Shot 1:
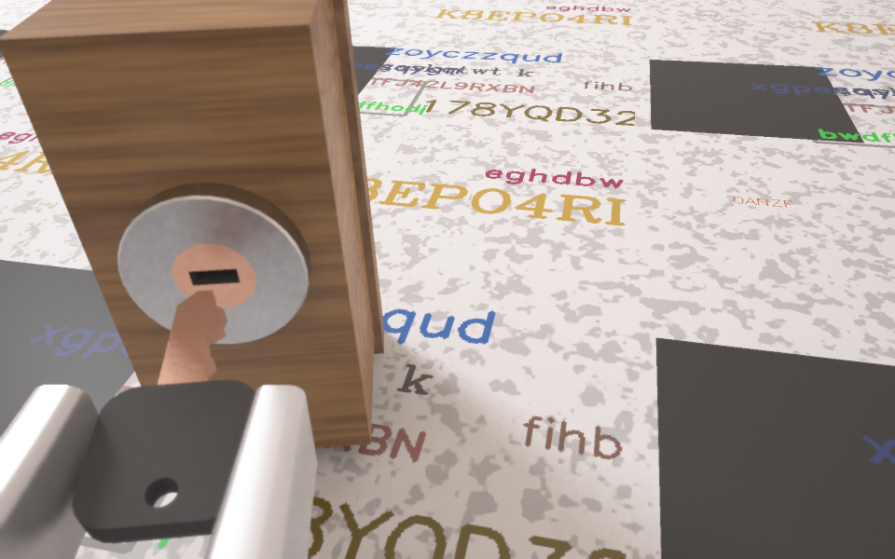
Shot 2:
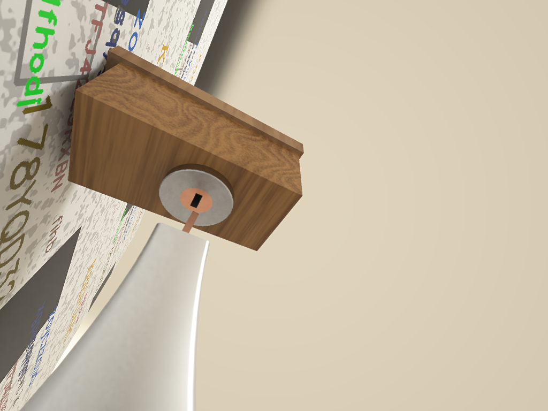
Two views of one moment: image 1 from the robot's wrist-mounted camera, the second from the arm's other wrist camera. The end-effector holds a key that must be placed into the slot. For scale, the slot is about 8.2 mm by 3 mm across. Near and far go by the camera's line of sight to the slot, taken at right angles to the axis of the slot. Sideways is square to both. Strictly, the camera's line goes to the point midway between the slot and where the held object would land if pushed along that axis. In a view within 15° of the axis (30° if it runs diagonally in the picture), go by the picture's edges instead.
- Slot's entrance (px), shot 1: (214, 277)
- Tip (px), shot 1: (207, 296)
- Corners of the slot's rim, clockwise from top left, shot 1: (188, 271), (236, 268), (240, 282), (192, 285)
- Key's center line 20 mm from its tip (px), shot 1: (186, 396)
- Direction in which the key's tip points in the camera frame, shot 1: [-0.10, -0.69, 0.72]
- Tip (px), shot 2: (194, 213)
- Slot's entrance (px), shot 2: (196, 200)
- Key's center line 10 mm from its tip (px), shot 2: (185, 230)
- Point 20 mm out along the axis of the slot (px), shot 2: (183, 235)
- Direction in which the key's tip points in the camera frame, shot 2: [0.14, -0.63, 0.76]
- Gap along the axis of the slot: 7 mm
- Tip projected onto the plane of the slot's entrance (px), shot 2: (198, 202)
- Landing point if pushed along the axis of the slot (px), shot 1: (216, 270)
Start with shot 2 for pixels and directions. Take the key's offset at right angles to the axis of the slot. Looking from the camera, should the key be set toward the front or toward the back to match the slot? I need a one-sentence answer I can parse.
It should be set toward the front.
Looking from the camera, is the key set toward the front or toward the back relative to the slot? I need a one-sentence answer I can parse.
It is set toward the back.
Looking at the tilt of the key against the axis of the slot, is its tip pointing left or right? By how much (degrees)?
Right, 7°
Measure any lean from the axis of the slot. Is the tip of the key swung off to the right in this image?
Yes.
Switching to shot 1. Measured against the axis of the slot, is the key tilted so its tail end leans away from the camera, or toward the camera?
Away
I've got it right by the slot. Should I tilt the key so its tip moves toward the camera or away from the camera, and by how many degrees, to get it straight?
Tip away from the camera, 5°
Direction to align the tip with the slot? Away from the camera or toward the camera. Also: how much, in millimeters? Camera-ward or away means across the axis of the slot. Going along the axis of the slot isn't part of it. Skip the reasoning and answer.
Away, 1 mm
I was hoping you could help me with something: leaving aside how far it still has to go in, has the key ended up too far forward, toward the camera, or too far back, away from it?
forward
